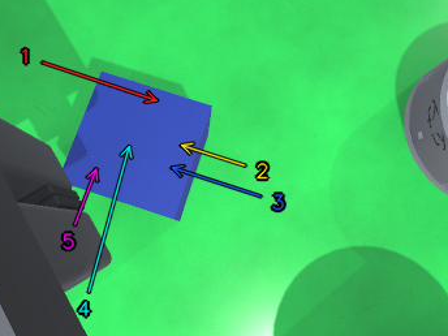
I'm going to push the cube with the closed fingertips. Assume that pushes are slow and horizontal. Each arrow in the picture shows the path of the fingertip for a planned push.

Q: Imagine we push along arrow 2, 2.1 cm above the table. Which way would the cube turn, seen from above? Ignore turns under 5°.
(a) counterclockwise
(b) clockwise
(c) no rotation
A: a
